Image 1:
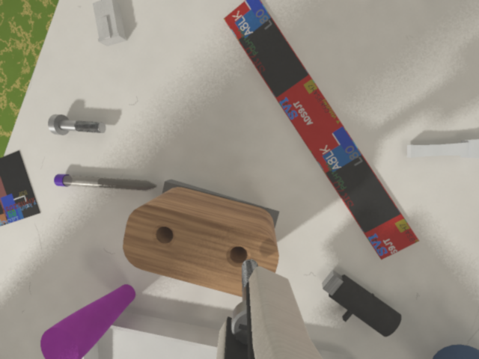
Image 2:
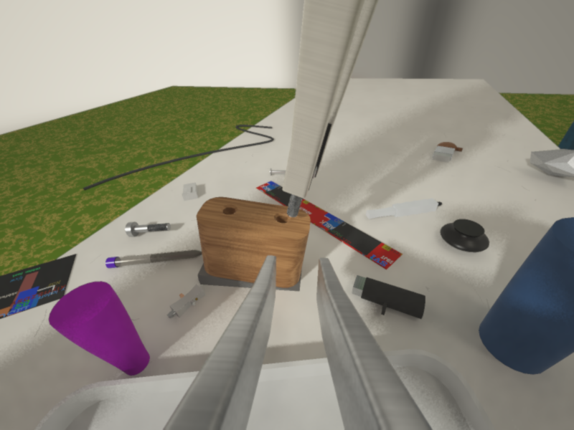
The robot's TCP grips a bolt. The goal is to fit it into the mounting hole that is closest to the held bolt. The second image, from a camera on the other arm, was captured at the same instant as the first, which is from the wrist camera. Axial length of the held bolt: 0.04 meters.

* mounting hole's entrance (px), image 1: [238, 256]
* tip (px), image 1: [250, 266]
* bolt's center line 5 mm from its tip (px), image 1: [250, 271]
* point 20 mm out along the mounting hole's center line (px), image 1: [234, 275]
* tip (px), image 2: [292, 213]
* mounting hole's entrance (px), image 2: [282, 217]
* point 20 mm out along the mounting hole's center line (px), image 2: [285, 194]
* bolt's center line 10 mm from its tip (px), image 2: [295, 202]
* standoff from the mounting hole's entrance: 6 mm
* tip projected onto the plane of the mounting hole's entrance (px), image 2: [291, 219]
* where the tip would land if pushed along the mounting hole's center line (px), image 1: [250, 261]

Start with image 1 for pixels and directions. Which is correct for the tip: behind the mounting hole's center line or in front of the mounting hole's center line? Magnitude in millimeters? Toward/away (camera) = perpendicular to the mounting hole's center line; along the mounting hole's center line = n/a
2 mm behind

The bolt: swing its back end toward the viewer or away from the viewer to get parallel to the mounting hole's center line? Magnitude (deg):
5 deg toward

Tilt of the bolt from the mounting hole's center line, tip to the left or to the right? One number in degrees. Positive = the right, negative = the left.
-4
